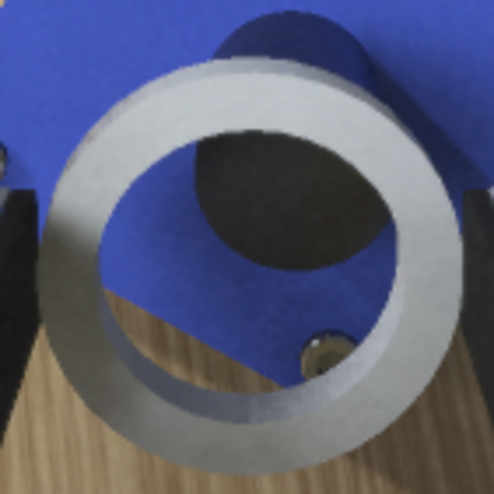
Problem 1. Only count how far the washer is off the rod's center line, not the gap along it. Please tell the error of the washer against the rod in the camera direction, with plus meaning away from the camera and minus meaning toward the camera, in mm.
+4.6 mm
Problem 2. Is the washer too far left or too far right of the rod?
left
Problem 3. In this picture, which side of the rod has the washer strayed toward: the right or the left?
It has strayed toward the left.
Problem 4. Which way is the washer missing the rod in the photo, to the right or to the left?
It's missing it to the left.
